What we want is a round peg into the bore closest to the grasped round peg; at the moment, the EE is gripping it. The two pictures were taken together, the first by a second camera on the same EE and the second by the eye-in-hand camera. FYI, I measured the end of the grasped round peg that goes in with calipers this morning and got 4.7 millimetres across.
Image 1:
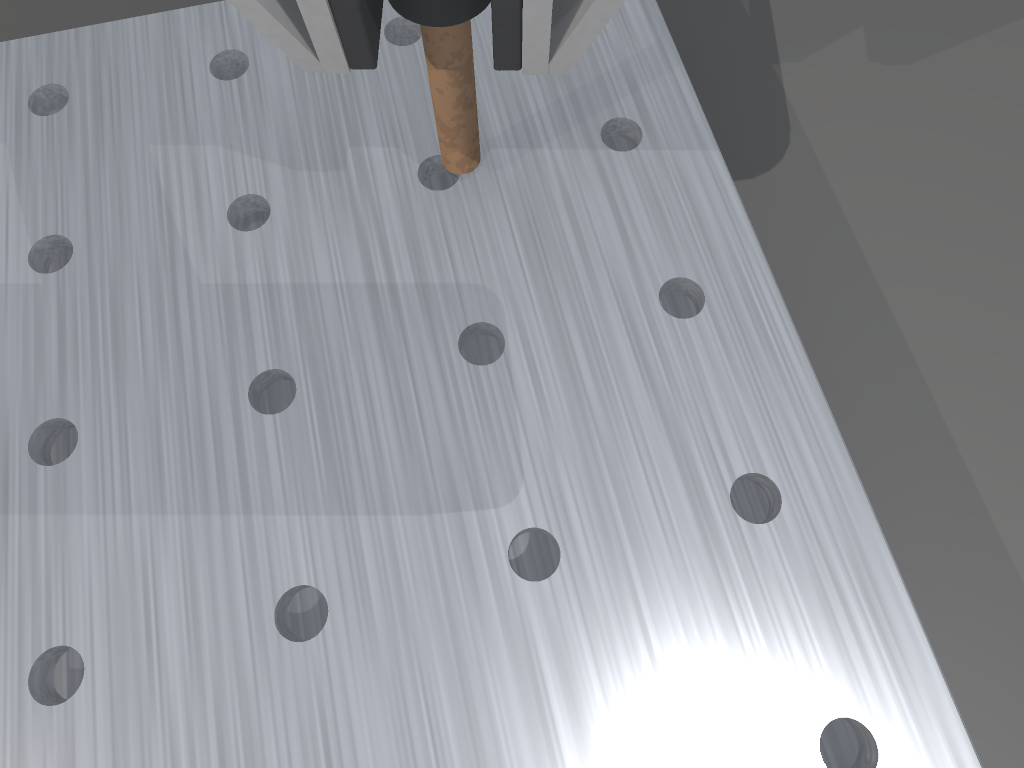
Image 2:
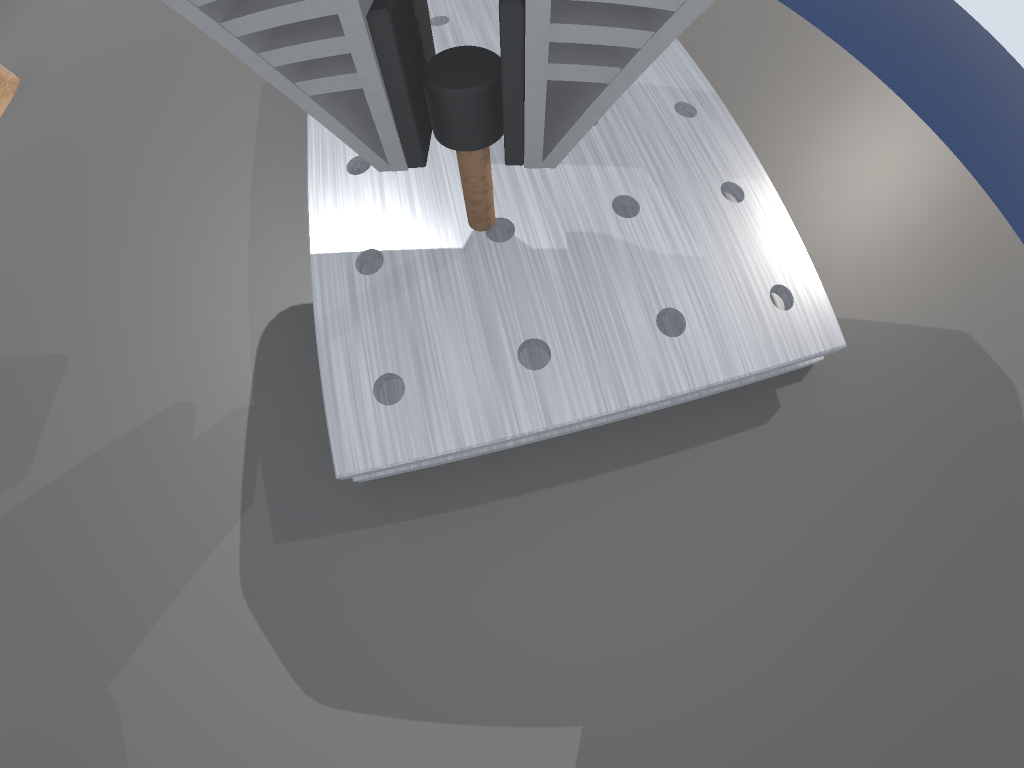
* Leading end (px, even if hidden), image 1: x=461, y=160
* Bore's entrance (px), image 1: x=438, y=172
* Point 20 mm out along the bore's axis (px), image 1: x=416, y=41
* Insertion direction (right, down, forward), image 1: [0.01, 0.33, 0.94]
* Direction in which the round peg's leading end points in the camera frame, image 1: [0.01, 0.33, 0.94]
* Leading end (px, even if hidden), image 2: x=481, y=221
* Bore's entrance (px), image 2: x=500, y=229
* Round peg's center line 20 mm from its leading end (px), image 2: x=471, y=143
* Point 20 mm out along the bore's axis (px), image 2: x=494, y=155
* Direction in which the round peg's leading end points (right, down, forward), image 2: [0.01, 0.26, 0.97]
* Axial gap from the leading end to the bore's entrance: 2.6 mm
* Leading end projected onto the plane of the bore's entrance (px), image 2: x=482, y=229
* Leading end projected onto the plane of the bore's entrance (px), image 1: x=462, y=173
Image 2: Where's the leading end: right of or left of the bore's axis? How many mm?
3.0 mm left
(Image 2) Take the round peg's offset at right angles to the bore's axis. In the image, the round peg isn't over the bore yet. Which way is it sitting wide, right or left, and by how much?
Left, 3.0 mm
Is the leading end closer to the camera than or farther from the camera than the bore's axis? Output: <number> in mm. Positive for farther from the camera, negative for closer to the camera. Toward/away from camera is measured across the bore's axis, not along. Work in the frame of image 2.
0.5
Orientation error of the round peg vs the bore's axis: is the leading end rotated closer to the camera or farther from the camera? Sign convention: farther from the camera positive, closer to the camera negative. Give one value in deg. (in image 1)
0
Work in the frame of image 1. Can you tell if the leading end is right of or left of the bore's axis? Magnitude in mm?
3.0 mm right
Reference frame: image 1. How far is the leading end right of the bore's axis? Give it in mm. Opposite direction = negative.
3.0
